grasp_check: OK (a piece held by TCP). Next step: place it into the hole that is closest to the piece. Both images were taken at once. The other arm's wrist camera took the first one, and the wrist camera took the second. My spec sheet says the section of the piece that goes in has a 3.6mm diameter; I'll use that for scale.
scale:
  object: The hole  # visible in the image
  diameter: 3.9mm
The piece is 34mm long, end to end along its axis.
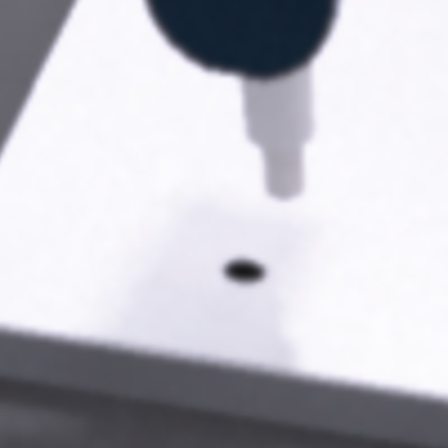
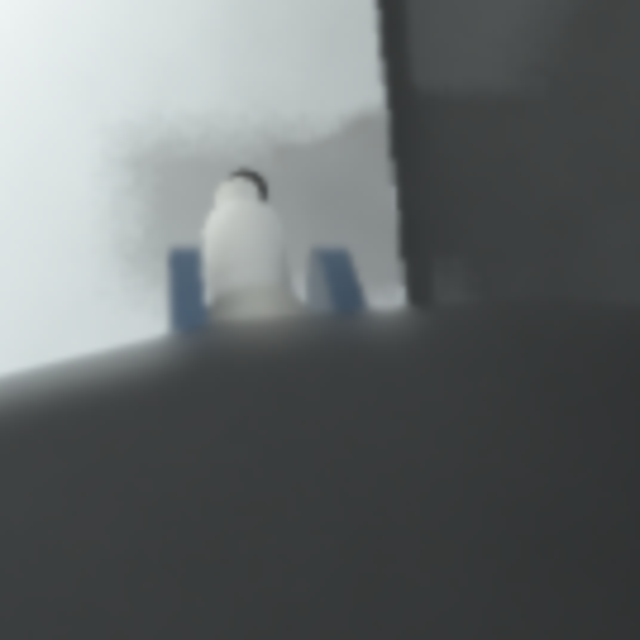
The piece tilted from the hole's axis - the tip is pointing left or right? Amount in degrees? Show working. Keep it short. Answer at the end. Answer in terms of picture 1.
Tip at (285, 189)
10 mm back along its center line: (277, 88)
If it were straight, that would be at (293, 85)
The difference has a component of 15.8 px left
At about 12.49 px/mm, that's 15.8 / 12.49 = 1.3 mm
Its back end leans asin(1.3 / 10) = 7° that way, so its tip points right
Answer: Right, 7°

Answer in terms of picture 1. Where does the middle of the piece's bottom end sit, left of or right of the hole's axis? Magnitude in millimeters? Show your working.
Tip at (285, 189), hole at (244, 271)
Gap along the axis ≈ 8.7 mm
Pushed straight in, it lands at (278, 275)
Its miss has a component of 34.5 px right
Scale that way ≈ 11.84 px/mm
Offset = 34.5 / 11.84 = 2.9 mm
Answer: Right, 2.9 mm
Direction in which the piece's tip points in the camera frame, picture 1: [0.13, 0.86, 0.50]
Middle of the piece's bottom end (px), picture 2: (237, 196)
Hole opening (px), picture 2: (245, 191)
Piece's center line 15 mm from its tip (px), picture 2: (251, 296)
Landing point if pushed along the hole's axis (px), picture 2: (239, 159)
